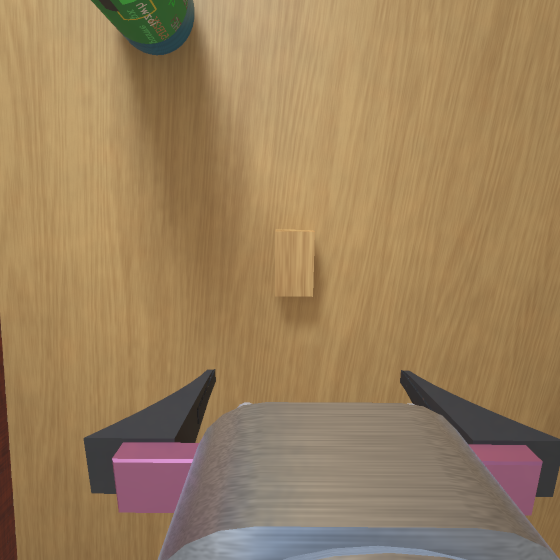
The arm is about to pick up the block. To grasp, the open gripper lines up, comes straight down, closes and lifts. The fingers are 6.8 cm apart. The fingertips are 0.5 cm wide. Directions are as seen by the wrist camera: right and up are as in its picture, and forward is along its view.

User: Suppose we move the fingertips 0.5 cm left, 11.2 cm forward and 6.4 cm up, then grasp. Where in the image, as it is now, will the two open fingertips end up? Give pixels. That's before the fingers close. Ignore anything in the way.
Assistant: (240, 239) and (335, 239)

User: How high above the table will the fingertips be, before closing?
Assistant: 0.8 cm

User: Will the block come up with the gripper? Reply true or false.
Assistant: true

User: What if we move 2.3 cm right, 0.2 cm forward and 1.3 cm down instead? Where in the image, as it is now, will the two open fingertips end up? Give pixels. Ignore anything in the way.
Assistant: (277, 407) and (458, 409)

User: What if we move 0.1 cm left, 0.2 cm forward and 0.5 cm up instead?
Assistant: (212, 359) and (394, 360)

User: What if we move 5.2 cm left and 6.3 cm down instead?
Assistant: (73, 545) and (258, 546)

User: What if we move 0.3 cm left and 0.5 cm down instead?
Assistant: (207, 388) and (392, 389)

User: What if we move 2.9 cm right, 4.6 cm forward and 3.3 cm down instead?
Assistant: (289, 414) and (423, 415)

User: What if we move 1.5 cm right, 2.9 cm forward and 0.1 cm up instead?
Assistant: (261, 354) and (409, 355)

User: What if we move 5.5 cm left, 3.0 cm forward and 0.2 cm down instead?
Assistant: (109, 361) and (257, 362)
